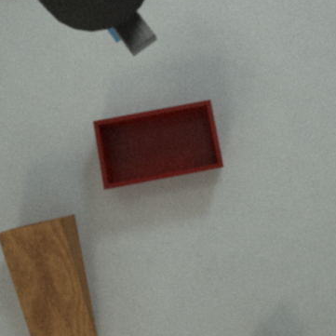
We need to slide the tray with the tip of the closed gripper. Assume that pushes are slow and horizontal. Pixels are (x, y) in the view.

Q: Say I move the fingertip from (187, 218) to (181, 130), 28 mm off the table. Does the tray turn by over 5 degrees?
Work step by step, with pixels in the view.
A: In the view, it goes mostly up.
The center of mass is at (159, 145).
The push's line passes right of the center of mass.
Pushing up, right of the center of mass, turns it counterclockwise.
Answer: Yes
